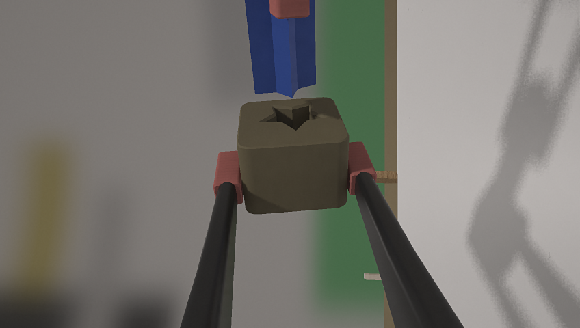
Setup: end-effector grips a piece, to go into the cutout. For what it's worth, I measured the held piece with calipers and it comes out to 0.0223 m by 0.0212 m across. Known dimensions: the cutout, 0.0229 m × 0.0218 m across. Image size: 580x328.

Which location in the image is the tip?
(283, 85)

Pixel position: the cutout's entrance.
(293, 114)

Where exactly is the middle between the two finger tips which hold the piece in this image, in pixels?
(277, 7)

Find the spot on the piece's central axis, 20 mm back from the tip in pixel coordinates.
(279, 28)

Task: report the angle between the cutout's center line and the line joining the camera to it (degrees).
66.2°

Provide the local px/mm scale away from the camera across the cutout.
1.1

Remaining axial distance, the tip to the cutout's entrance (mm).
12 mm

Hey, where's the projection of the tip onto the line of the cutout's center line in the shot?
(291, 84)

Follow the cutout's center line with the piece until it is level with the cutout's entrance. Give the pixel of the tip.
(285, 115)

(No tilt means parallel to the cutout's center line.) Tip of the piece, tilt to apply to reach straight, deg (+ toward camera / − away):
2.6°

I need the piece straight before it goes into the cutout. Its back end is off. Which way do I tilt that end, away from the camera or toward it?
Away from the camera.

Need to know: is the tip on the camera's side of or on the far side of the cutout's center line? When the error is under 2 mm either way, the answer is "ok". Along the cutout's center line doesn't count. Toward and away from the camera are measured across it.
ok

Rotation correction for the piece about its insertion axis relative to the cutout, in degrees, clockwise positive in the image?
+11.6
